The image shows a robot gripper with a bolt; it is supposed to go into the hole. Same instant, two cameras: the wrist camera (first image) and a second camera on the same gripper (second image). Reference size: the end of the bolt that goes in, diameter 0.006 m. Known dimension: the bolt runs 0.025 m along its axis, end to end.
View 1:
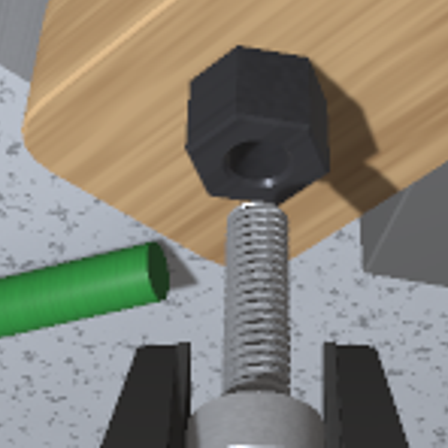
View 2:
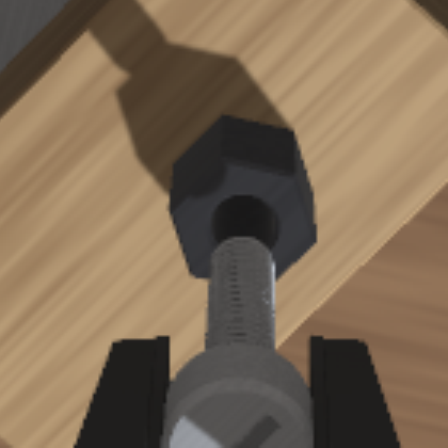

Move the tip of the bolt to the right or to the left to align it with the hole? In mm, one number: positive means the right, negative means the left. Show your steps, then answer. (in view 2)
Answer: Tip at (242, 264), hole at (242, 227)
Gap along the axis ≈ 6.3 mm
Pushed straight in, it lands at (242, 227)
Its miss has a component of 0.0 px to the left
Scale that way ≈ 10.41 px/mm
Offset = 0.0 / 10.41 = 0.0 mm
Answer: 0.0

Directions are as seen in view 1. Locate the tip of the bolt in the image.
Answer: (257, 219)

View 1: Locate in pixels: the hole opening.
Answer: (258, 164)

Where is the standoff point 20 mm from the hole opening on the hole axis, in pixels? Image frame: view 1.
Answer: (256, 358)

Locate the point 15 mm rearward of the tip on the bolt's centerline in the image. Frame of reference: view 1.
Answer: (256, 372)

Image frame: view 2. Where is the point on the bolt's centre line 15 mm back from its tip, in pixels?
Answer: (239, 370)

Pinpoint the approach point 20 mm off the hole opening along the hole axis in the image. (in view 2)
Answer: (240, 361)

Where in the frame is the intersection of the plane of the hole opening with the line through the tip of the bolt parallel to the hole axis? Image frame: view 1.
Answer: (258, 164)

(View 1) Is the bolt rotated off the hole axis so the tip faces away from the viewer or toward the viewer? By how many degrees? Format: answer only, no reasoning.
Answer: 0 deg
